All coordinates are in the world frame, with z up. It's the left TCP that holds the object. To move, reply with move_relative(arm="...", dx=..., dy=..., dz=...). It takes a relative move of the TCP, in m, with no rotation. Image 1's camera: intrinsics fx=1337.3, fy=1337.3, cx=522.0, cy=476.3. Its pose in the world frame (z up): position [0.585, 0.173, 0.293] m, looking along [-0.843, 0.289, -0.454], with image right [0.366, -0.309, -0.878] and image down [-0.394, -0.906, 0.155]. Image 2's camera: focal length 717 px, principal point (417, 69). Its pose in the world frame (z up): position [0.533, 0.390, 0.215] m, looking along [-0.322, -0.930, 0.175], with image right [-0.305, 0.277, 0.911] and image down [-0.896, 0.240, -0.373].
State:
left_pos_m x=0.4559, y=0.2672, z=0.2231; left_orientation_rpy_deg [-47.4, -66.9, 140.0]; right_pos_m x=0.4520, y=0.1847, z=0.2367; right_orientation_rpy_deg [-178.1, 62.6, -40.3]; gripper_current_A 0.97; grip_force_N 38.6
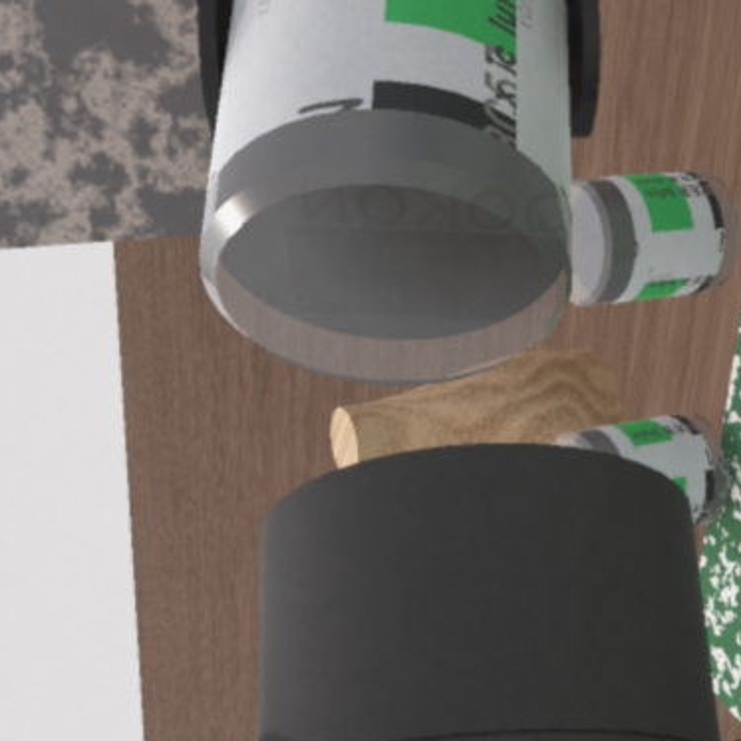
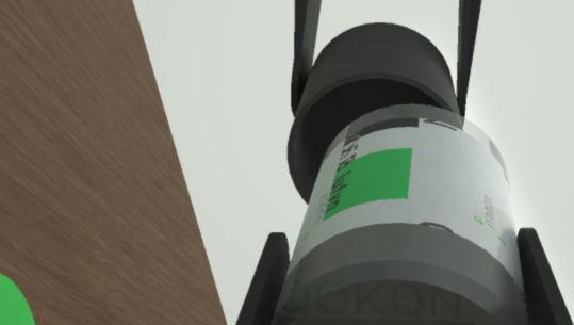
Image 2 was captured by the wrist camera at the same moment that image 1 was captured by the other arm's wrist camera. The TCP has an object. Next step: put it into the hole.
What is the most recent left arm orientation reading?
[-47.4, -66.9, 140.0]
